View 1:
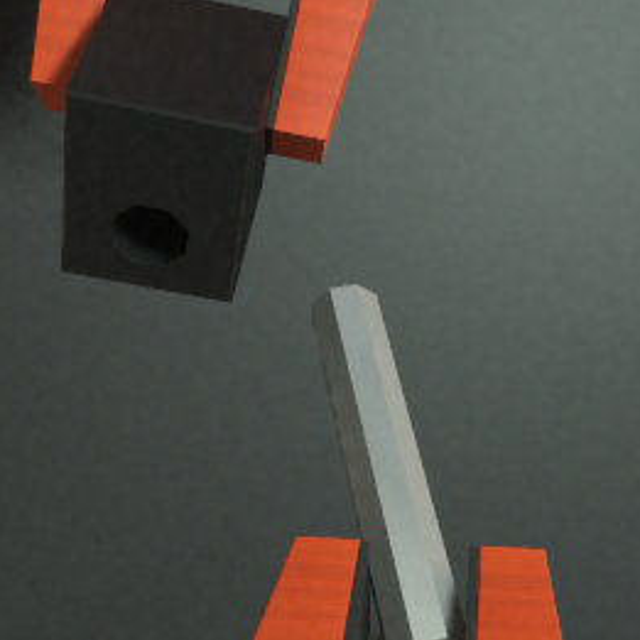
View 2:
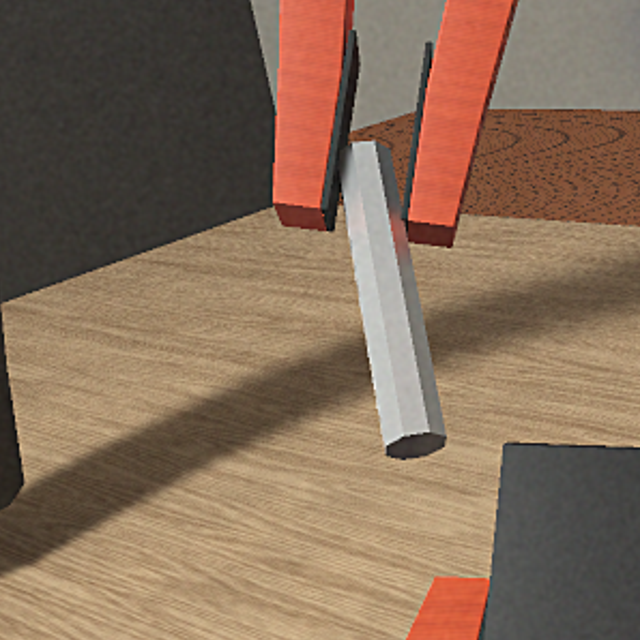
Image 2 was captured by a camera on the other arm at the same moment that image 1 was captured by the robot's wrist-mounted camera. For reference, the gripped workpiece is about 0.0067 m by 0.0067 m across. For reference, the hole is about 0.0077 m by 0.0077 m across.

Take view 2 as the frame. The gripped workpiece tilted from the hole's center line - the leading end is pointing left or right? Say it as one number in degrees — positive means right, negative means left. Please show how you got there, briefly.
Leading end at [415, 446]
30 mm back along its center line: [375, 225]
If it were straight, that would be at [446, 216]
The difference has a component of 70.8 px left
At about 8.27 px/mm, that's 70.8 / 8.27 = 8.6 mm
Its tail end leans asin(8.6 / 30) = 17° that way, so its leading end points right
=> 17
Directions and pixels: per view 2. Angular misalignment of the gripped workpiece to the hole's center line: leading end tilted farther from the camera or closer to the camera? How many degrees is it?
Closer, 3°
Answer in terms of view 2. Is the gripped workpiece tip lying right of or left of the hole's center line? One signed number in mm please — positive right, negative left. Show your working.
Leading end at [415, 446], hole at [603, 495]
Gap along the axis ≈ 5.0 mm
Pushed straight in, it lands at [410, 489]
Its miss has a component of 192.9 px left
Scale that way ≈ 9.22 px/mm
Offset = 192.9 / 9.22 = 20.9 mm
=> -20.9
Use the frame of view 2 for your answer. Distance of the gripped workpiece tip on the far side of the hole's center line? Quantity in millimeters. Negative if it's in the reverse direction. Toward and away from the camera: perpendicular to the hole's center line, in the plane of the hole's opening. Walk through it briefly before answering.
View 2: leading end at [415, 446], hole at [603, 495]
View 1: leading end at [344, 308], hole at [149, 236]
Let g be the gap along the axis, d the offset away from view 2's camera, and s the offset to the right in view 2
s ≈ -20.9 mm
In view 2 it looks 4.4 mm out along the axis: 0.95 g - 0.3 d - 0.03 s = 4.4
In view 1 it looks 0.7 mm out along the axis: 0.68 g + 0.7 d + 0.23 s = 0.7
Solving: g = 4.9 mm, d = 3.1 mm
=> 3.1
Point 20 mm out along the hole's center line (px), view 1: [101, 374]
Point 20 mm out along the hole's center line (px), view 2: [612, 330]
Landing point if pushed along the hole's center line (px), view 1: [349, 276]
